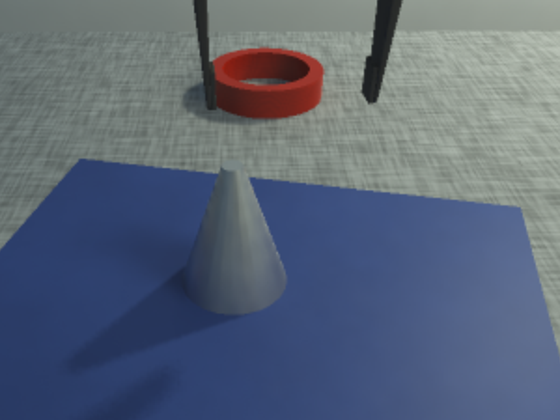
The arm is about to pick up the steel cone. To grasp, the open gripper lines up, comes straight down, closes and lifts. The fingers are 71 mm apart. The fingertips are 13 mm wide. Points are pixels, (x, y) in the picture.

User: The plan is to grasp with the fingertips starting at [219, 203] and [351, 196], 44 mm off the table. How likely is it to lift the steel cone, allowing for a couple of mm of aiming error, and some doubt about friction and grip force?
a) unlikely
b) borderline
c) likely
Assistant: a
